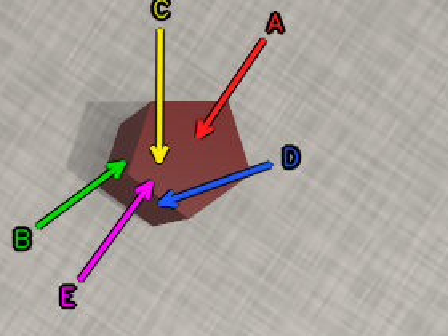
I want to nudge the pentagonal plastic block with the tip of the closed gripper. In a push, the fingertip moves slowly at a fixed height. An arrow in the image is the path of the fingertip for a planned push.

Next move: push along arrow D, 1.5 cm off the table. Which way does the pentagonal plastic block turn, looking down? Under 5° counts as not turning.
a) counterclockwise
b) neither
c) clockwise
c
